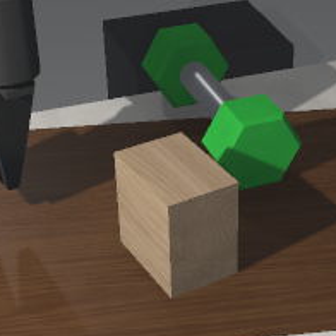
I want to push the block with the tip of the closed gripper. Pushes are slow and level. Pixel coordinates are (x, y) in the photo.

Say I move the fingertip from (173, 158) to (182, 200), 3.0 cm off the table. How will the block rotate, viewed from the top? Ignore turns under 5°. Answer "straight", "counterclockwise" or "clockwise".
clockwise
